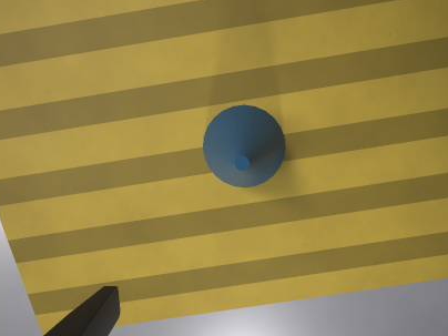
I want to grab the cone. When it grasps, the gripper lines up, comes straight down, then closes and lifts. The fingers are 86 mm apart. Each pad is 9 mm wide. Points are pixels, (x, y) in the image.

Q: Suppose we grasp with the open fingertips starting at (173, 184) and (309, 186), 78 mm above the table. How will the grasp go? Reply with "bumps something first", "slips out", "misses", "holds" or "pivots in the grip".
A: misses
